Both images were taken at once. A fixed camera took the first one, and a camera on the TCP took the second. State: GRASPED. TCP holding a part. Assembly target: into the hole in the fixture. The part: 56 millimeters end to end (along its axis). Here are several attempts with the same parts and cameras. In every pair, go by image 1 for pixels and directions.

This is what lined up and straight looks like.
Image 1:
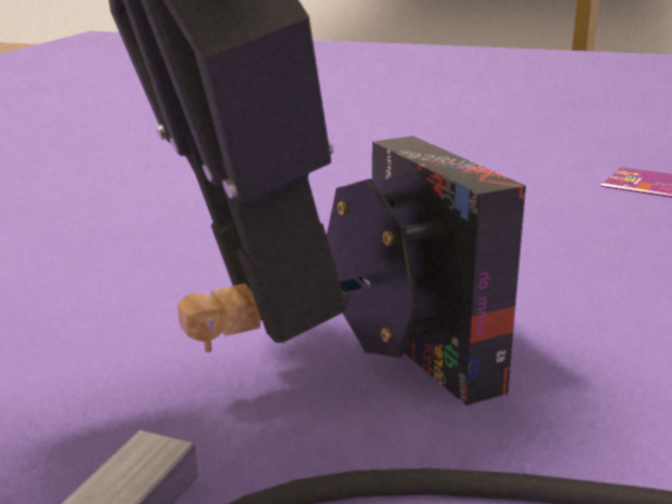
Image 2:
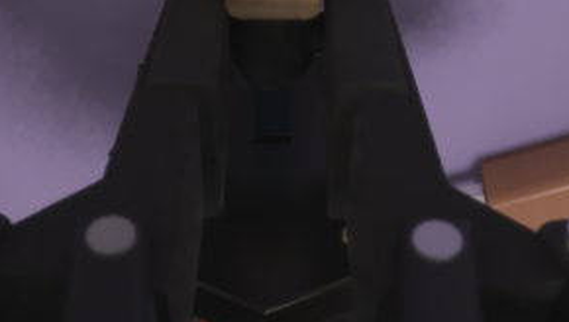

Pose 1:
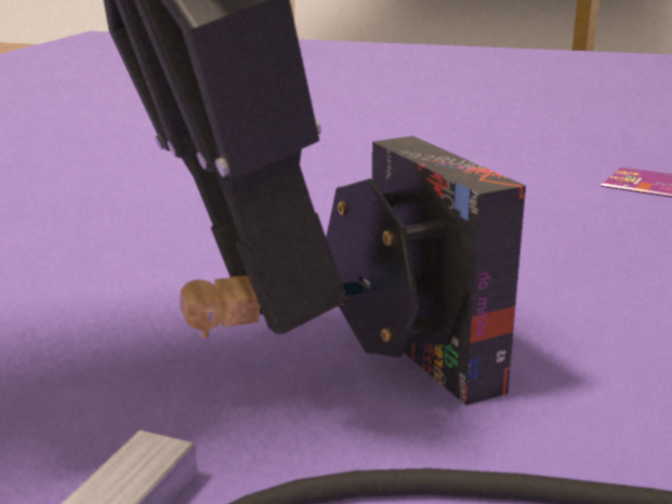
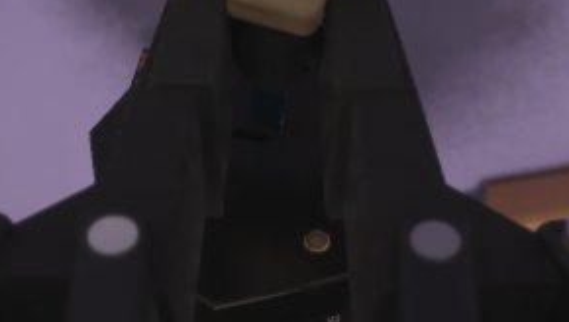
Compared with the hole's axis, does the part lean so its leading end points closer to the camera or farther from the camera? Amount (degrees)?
Closer, 1.4°
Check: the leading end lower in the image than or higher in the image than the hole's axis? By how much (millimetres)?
Lower, 1.4 mm
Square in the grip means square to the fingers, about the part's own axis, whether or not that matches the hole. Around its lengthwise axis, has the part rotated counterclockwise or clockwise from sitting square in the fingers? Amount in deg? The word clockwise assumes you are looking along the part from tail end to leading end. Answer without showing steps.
Clockwise, 15.9°
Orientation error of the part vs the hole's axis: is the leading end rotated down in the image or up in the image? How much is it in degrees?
Down, 5.5°
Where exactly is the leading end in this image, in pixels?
(360, 287)
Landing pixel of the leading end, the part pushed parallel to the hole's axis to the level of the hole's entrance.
(361, 287)

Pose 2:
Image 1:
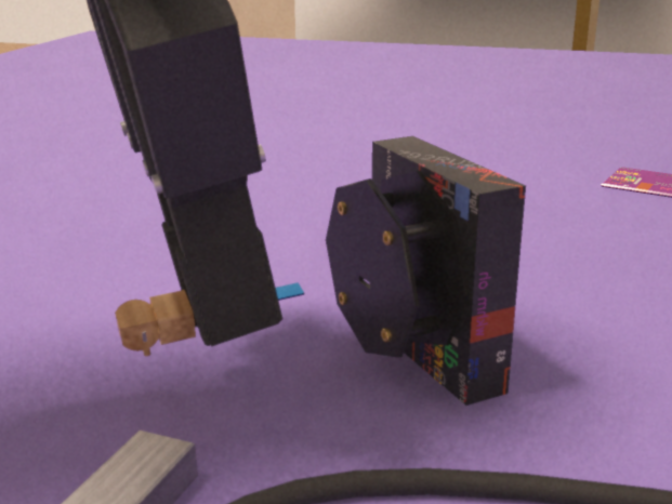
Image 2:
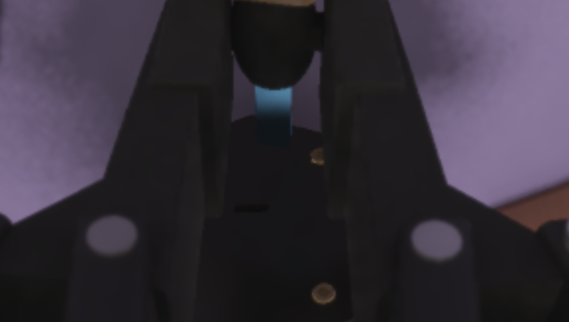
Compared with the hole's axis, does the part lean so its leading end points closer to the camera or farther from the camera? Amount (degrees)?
Closer, 6.9°
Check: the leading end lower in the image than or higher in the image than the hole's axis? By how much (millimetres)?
Higher, 2.1 mm
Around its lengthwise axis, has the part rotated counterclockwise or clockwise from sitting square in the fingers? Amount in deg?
Clockwise, 10.2°
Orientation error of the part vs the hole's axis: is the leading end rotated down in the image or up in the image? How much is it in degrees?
Up, 0.7°
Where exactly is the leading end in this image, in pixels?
(301, 288)
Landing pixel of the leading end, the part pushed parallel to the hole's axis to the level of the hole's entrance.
(354, 277)

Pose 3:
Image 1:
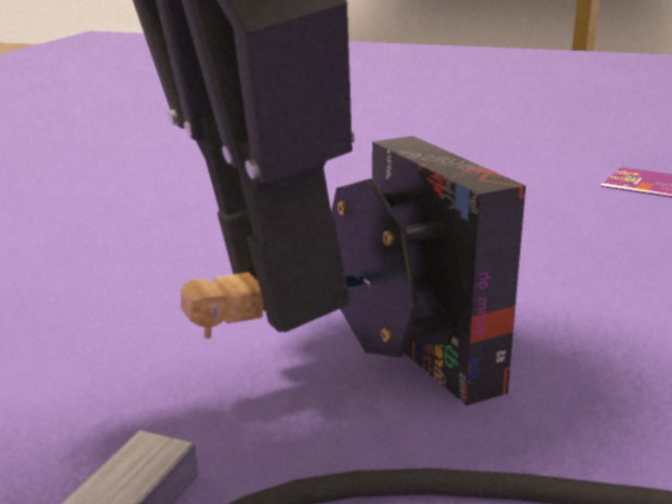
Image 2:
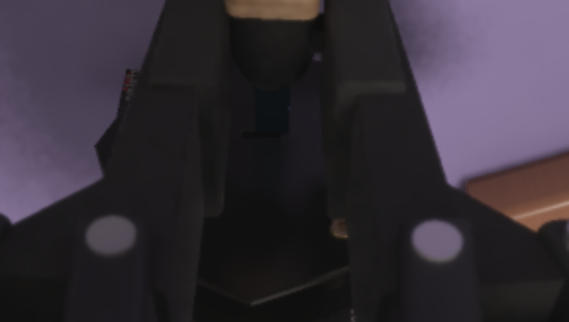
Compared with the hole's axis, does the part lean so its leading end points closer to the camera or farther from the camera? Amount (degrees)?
Farther, 3.9°
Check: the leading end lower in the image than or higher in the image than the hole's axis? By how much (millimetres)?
Higher, 1.0 mm
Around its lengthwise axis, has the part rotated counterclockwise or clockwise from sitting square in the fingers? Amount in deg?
Clockwise, 2.5°
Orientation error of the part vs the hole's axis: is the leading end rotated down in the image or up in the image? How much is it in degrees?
Down, 3.2°
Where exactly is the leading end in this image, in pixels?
(357, 280)
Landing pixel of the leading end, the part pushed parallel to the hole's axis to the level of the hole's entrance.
(361, 279)

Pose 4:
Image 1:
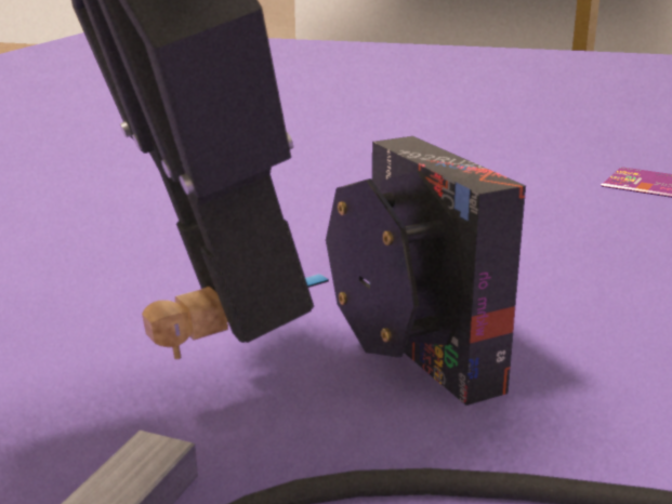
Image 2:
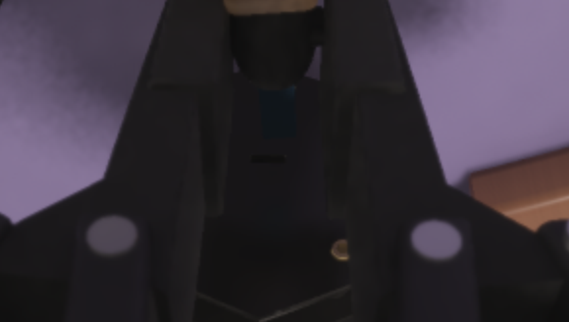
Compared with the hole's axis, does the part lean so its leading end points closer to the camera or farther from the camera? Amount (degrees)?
Farther, 1.3°
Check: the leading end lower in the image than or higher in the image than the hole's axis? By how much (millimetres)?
Higher, 3.8 mm
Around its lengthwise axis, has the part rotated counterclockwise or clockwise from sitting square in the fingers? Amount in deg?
Counterclockwise, 3.6°
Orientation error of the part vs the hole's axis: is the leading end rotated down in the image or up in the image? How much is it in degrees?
Up, 4.1°
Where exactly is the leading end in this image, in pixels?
(324, 277)
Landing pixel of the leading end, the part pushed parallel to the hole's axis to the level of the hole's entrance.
(361, 270)
